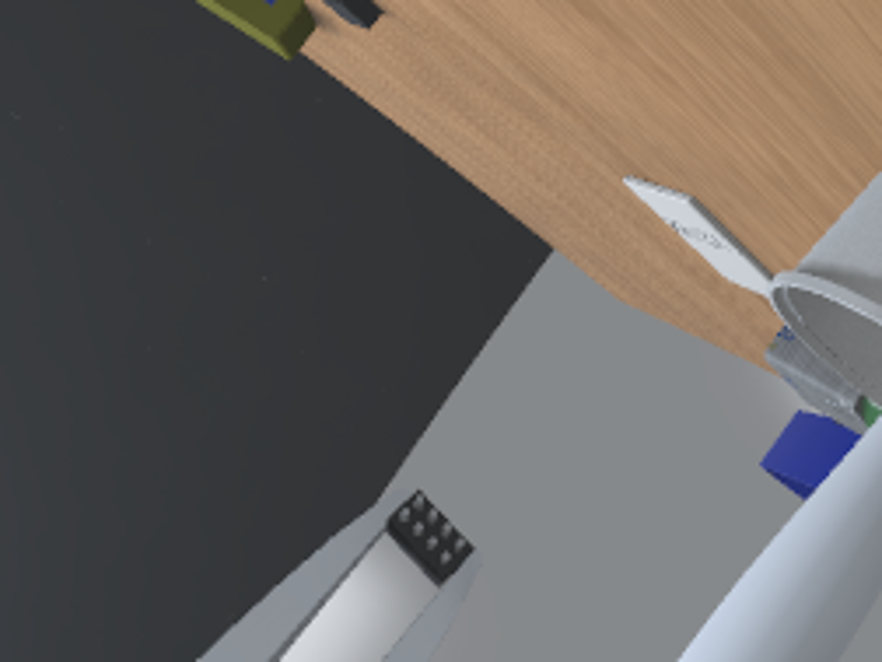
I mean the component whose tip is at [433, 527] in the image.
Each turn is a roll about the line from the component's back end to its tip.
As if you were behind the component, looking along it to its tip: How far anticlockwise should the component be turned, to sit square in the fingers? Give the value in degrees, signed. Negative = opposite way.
-7
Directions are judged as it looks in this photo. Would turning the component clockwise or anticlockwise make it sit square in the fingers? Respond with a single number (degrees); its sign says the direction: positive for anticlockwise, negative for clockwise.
7
